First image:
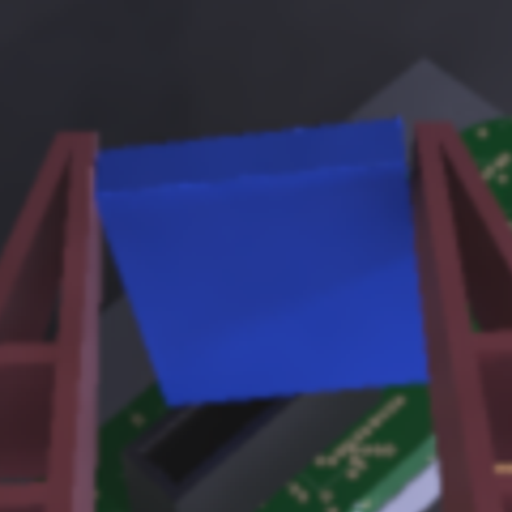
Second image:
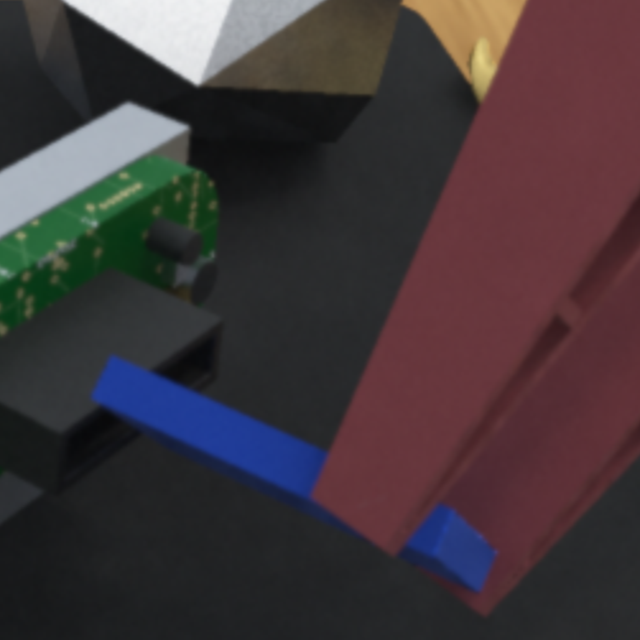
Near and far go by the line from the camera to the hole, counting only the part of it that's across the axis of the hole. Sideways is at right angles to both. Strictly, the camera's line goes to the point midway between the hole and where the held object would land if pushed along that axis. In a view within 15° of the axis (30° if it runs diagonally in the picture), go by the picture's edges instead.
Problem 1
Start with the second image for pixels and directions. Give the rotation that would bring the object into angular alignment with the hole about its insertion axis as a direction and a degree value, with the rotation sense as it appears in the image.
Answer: anticlockwise 42 deg

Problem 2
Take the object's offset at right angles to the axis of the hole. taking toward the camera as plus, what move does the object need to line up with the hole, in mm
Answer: -4.5 mm

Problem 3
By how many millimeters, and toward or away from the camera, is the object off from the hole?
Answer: 4.5 mm toward the camera.

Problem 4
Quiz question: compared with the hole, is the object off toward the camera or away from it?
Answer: Toward it

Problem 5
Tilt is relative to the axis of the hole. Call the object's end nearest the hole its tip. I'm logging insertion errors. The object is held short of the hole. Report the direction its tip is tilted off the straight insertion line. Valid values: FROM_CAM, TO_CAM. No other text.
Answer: TO_CAM

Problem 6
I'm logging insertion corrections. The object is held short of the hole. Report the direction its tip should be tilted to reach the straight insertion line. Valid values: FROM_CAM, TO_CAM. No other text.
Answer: FROM_CAM
